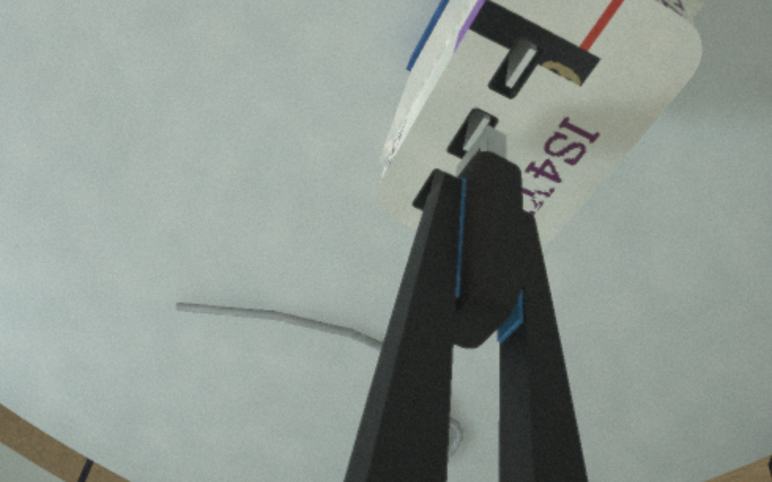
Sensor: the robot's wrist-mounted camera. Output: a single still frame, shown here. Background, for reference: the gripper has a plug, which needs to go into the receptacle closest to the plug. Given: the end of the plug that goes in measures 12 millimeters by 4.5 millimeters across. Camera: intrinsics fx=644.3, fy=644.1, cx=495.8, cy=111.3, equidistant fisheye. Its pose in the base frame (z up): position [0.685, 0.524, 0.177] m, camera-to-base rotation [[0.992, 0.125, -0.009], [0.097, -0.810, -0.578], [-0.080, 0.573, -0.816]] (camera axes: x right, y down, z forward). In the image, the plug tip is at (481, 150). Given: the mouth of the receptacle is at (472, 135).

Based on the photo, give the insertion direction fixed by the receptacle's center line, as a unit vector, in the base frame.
[0.00, 0.00, -1.00]

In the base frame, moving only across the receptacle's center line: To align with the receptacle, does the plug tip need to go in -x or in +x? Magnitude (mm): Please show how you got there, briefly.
Move right ≈ -2.3 mm, along [1.00, -0.05, 0.00]
Move away from the camera ≈ 1.0 mm, along [-0.05, -1.00, 0.00]
x: -2.3 × 1.0 + 1.0 × -0.05 = -2.3 mm
Answer: 2.3 mm -x

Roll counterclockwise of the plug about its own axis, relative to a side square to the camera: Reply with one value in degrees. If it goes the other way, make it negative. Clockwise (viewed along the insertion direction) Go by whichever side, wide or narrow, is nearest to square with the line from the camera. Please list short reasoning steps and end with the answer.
Across its tip, its midline runs from (471, 145) to (490, 155)
Square to the camera, that would run from (469, 150) to (492, 151)
So it's rolled about 30° clockwise
Answer: -30

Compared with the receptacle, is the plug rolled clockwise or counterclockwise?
Clockwise

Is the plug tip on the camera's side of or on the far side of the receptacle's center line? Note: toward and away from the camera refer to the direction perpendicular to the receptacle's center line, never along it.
Camera's side

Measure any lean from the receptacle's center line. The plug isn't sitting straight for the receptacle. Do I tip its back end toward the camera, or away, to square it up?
Away

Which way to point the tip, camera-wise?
Toward the camera.

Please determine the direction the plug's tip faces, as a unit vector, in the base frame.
[-0.07, -0.08, -0.99]

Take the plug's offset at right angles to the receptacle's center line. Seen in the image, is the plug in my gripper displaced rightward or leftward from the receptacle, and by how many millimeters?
Rightward, 2.3 mm

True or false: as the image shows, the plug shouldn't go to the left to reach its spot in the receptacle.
False

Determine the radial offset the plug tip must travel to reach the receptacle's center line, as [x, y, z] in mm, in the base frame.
[-2.4, -0.9, 0.0]
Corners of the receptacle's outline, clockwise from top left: (474, 108), (497, 119), (469, 160), (447, 150)
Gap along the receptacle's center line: 5.7 mm
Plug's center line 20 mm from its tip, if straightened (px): (469, 221)
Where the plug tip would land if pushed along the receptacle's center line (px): (483, 133)
